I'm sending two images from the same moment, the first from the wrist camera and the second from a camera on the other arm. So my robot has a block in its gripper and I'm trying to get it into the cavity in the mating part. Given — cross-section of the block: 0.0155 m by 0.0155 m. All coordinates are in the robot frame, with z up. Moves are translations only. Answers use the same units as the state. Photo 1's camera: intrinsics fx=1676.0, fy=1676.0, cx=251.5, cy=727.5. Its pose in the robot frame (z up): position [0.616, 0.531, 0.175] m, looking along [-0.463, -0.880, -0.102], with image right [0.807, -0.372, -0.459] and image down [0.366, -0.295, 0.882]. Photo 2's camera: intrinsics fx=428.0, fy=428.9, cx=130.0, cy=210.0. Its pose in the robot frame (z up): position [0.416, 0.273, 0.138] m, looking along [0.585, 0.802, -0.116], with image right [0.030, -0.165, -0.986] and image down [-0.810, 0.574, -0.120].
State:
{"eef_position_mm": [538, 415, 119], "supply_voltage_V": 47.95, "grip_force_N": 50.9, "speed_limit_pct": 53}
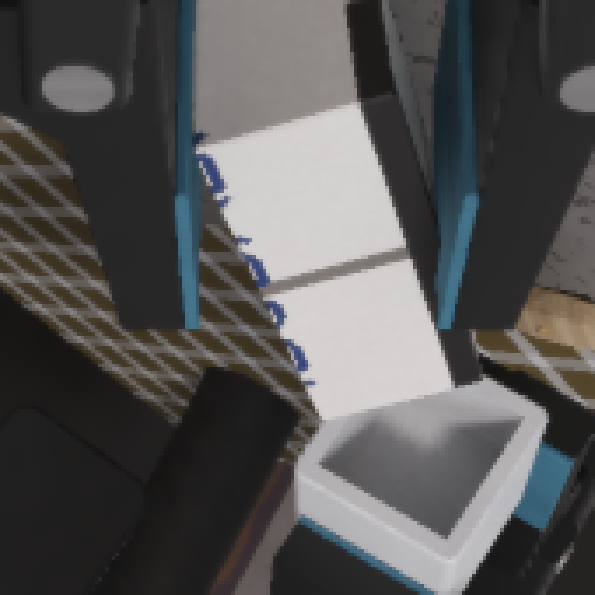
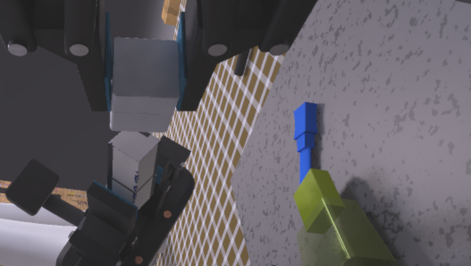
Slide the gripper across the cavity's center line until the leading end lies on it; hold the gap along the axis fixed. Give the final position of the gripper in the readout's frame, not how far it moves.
[542, 413, 120]

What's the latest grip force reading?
50.9 N
